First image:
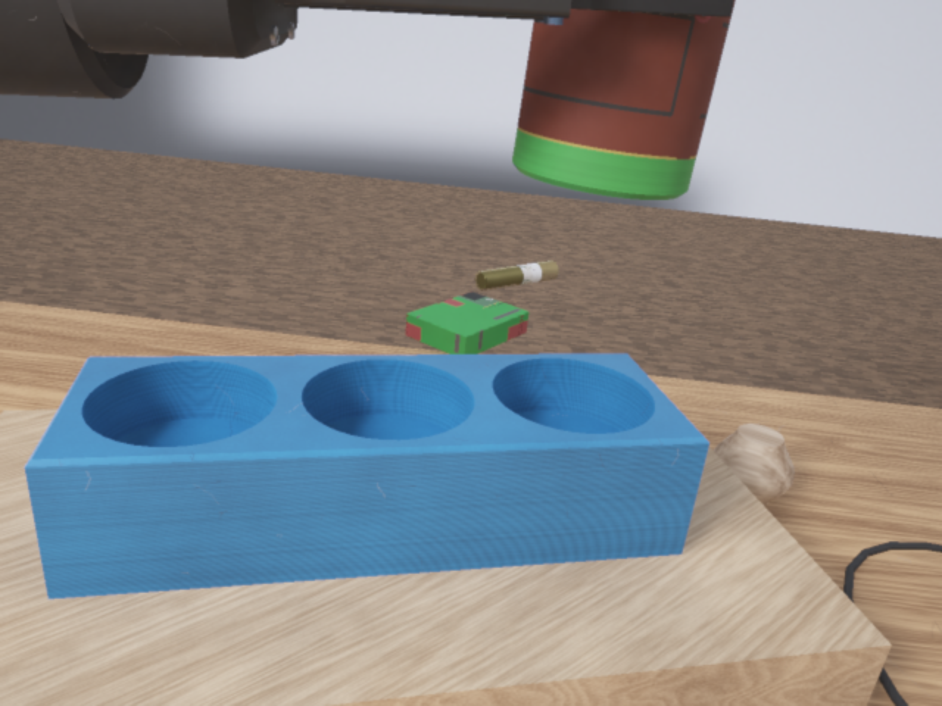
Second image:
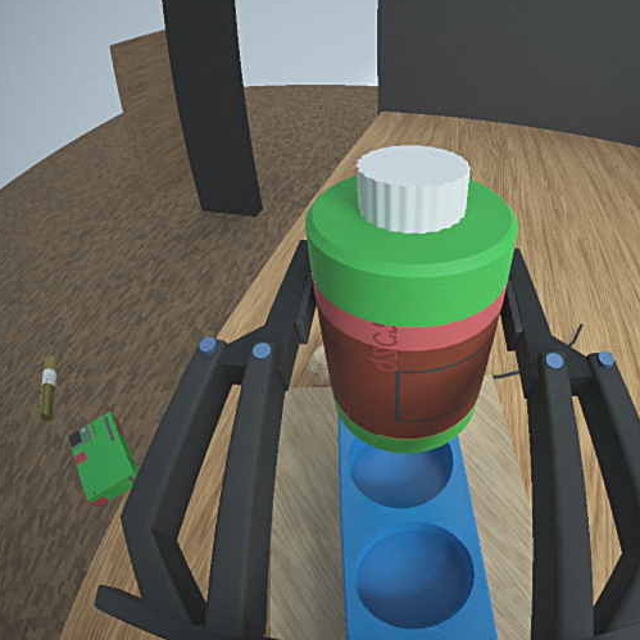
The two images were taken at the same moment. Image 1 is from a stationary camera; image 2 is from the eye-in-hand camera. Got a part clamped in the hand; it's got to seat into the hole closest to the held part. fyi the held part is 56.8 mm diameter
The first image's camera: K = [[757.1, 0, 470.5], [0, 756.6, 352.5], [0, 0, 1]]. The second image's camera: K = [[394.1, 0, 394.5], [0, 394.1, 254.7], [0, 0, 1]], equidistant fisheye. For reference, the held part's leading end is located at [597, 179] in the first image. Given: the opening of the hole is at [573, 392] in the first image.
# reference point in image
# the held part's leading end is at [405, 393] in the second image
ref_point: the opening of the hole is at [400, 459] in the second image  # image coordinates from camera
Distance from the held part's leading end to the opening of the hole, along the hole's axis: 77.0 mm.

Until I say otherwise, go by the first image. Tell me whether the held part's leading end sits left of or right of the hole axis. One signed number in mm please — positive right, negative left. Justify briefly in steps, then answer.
Lower end at [597, 179], hole at [573, 392]
Gap along the axis ≈ 77.0 mm
Pushed straight in, it lands at [564, 392]
Its miss has a component of 8.2 px left
Scale that way ≈ 2.77 px/mm
Offset = 8.2 / 2.77 = 3.0 mm
Answer: -3.0
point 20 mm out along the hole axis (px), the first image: [581, 342]
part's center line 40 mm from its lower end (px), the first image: [624, 47]
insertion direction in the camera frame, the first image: [-0.09, 0.91, 0.41]
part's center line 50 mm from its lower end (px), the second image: [409, 299]
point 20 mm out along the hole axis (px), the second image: [401, 445]
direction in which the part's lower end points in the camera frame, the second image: [0.00, 0.82, 0.57]
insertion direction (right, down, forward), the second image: [-0.01, 0.79, 0.61]
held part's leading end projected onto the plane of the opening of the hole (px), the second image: [400, 464]
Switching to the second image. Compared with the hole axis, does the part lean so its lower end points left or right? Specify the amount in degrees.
right, 1 degree
